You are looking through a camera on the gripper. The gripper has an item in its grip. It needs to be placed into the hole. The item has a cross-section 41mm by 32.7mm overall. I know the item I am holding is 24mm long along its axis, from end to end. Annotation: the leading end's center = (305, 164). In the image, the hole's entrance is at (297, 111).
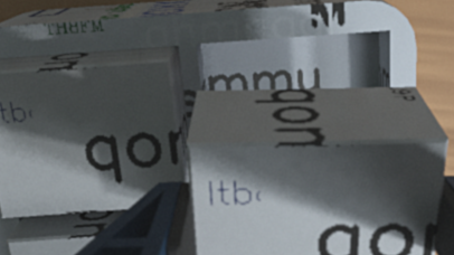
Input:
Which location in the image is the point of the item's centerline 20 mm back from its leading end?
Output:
(314, 218)

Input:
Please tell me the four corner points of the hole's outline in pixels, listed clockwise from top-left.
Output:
(196, 44), (390, 30), (391, 174), (211, 187)

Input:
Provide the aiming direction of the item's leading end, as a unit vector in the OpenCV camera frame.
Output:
[-0.02, -0.43, 0.90]

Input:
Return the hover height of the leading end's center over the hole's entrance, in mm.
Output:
20.6 mm

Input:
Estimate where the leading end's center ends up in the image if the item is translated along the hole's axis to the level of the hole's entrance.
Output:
(298, 132)

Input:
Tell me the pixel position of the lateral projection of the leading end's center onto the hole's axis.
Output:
(304, 141)

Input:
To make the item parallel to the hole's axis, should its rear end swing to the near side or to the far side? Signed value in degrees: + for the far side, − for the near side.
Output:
-6

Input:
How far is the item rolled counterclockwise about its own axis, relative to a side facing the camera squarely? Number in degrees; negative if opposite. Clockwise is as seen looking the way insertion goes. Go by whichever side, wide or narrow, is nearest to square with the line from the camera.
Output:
-9

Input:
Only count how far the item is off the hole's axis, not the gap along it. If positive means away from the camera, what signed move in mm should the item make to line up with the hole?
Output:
-4.8 mm

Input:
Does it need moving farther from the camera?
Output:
No.

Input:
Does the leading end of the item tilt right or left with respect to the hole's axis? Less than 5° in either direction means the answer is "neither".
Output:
neither

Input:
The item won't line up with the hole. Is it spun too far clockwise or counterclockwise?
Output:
It's spun 3° too far clockwise.

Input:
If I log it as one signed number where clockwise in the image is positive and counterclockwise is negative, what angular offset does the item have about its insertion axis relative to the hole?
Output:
3°
